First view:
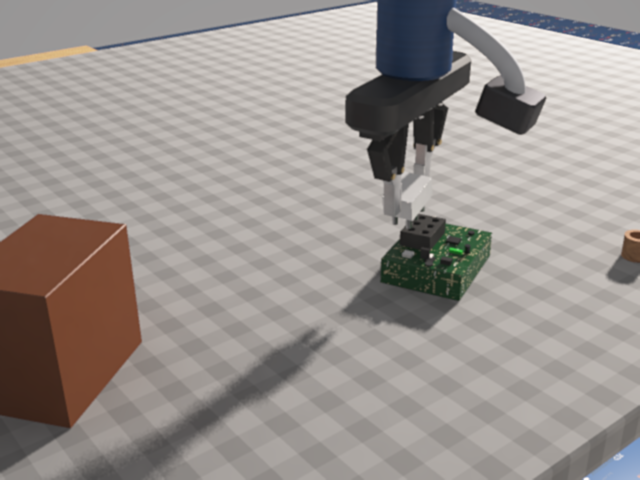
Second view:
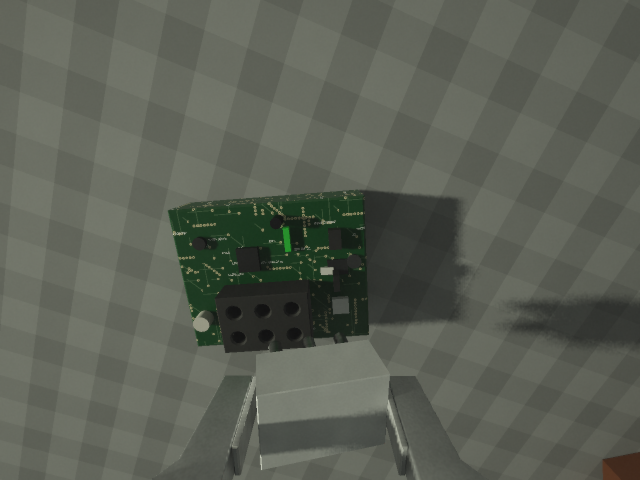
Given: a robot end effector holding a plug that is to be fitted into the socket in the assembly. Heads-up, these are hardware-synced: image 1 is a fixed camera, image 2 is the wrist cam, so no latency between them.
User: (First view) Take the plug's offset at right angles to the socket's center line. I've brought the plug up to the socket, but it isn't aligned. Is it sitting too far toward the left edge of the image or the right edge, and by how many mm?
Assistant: The left edge, 12.0 mm
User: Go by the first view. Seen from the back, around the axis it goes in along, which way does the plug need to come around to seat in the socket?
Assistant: Counterclockwise
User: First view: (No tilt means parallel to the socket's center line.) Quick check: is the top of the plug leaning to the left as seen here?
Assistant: Yes.
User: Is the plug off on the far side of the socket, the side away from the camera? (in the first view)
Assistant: No
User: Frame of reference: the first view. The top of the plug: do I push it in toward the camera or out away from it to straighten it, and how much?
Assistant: Out away from the camera, 11.5 degrees
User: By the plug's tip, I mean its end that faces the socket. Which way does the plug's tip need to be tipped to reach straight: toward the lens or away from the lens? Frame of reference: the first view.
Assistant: Toward the lens, by 11.5°.
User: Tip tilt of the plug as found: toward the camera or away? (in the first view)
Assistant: As found, the tip is tilted 11.5° away from the camera.
